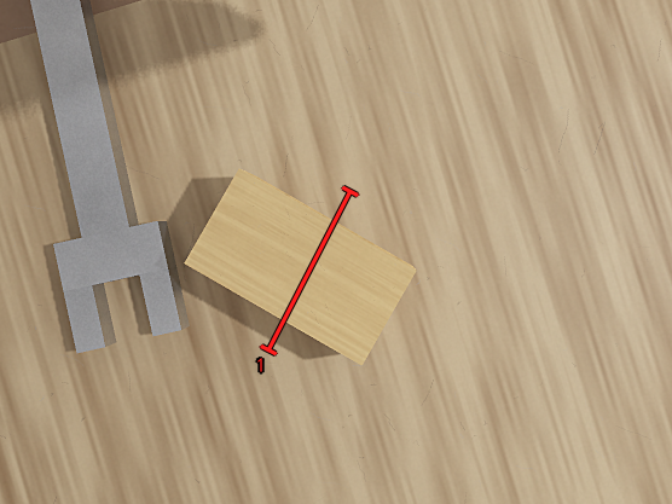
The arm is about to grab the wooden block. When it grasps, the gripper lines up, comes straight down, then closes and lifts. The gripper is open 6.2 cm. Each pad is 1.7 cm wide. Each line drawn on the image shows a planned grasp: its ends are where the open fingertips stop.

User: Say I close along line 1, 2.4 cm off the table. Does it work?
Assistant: Yes.
